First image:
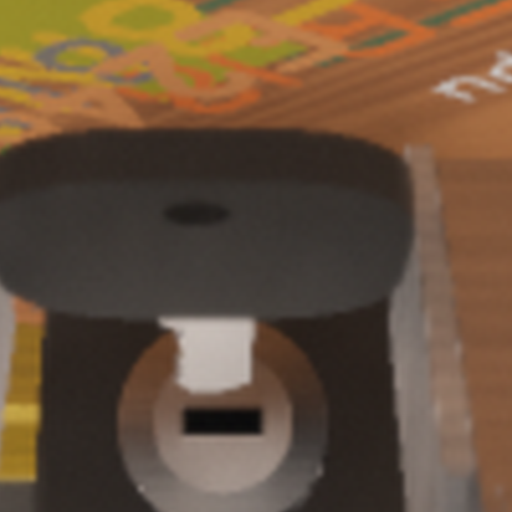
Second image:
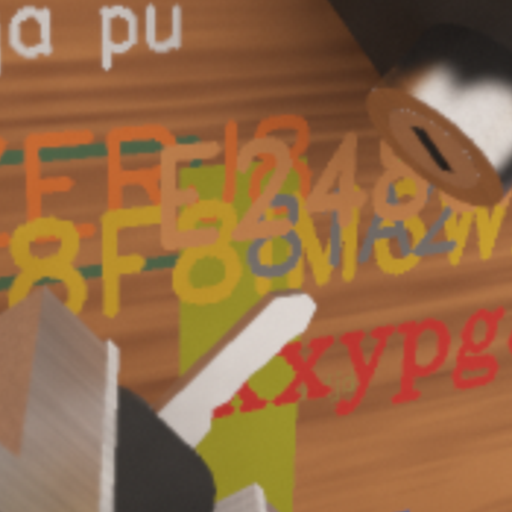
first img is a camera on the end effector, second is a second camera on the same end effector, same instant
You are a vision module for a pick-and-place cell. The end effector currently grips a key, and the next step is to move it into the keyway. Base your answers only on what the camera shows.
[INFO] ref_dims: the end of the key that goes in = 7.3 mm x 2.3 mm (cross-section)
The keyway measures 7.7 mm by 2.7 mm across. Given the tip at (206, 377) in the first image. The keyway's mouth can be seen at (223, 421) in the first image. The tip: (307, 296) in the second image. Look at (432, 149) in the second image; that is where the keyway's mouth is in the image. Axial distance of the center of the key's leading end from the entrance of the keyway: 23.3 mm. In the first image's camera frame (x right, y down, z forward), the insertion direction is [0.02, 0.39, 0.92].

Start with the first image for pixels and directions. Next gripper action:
Swing the key's tail end 5 degrees toward the bottom of the picture, pivoting on its tip. Shift the key 0.8 mm right. Then guide it straight in.
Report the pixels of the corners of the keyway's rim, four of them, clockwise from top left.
(183, 406), (263, 406), (263, 436), (182, 435)
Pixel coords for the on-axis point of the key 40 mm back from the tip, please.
(197, 210)
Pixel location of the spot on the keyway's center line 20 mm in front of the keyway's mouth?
(216, 384)
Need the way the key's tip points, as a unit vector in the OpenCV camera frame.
[0.00, 0.46, 0.89]
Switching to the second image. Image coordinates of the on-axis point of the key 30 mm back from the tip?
(126, 473)
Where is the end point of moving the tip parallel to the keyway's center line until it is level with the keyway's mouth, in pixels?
(435, 153)
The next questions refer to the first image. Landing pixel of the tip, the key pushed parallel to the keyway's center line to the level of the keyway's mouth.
(214, 420)
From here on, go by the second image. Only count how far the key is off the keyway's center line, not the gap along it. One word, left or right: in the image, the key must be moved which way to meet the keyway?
left
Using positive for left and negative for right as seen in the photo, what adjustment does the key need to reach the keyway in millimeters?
+0.6 mm
